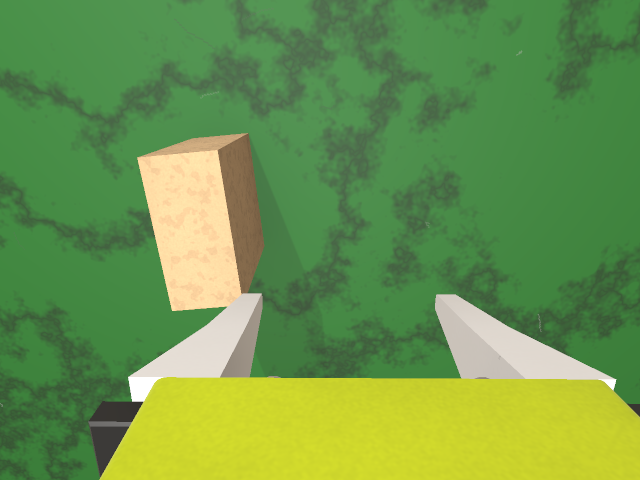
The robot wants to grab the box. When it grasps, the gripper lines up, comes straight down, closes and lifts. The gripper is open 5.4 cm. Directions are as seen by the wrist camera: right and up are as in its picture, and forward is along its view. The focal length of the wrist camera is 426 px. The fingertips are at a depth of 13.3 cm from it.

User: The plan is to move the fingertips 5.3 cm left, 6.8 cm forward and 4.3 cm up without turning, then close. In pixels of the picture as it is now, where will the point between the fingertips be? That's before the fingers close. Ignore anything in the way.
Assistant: (226, 187)

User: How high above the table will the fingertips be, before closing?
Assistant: 2.1 cm

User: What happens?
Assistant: It's held firmly, and lifts cleanly.
